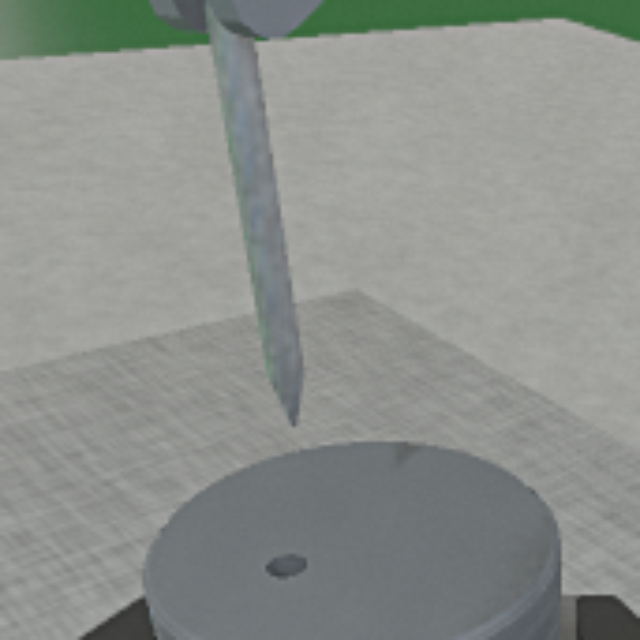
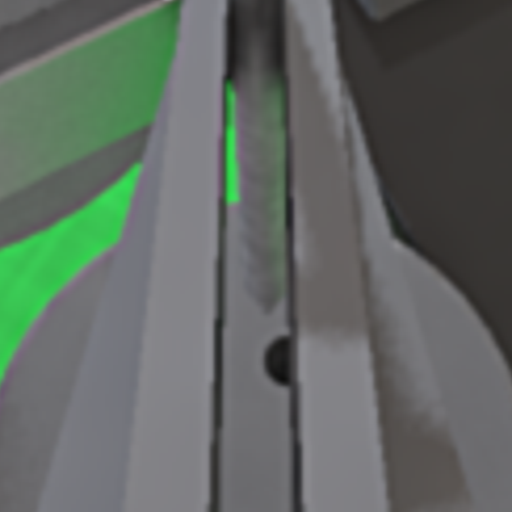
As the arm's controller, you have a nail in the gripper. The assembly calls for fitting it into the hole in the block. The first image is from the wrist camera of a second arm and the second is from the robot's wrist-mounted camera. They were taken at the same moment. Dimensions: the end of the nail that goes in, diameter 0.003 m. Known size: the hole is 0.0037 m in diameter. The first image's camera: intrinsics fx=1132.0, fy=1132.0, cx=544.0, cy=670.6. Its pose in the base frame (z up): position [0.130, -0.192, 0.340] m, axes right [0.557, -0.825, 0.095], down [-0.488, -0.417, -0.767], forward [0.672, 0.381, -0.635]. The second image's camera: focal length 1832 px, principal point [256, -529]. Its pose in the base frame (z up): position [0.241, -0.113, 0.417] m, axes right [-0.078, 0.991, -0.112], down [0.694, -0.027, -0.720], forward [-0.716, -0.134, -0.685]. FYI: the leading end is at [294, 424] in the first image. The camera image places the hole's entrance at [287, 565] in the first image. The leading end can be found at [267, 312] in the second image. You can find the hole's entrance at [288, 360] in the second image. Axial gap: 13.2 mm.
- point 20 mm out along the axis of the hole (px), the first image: [247, 357]
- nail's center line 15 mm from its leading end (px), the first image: [265, 245]
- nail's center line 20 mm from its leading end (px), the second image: [261, 158]
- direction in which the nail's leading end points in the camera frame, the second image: [0.02, 0.76, 0.65]
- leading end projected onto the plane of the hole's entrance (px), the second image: [271, 398]
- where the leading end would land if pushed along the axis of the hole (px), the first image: [316, 555]

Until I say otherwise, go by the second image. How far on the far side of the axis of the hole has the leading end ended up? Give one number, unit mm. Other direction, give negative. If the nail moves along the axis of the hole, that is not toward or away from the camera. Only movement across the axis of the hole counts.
-3

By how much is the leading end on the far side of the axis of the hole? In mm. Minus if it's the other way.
-3
